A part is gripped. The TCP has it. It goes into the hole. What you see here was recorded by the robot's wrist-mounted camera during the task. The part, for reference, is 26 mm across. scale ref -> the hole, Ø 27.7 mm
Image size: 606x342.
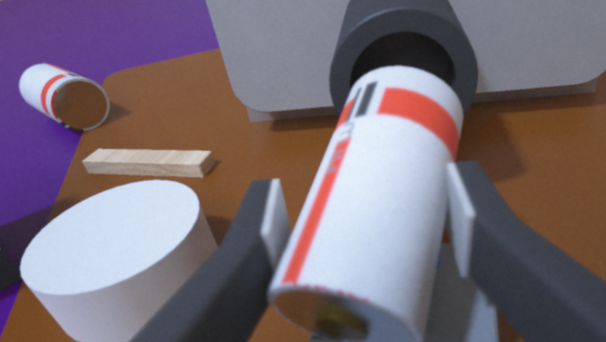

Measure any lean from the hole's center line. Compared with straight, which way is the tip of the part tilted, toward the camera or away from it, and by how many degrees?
Toward the camera, 16°

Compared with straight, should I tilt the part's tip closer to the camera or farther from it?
Farther from the camera.

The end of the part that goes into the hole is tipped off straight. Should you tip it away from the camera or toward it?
away

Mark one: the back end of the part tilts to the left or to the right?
left

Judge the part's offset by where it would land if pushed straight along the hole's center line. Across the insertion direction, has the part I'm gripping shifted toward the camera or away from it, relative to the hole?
It has shifted toward the camera.

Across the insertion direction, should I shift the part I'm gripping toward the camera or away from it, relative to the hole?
I should shift it away from the camera.

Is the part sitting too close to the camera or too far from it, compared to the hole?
Too close
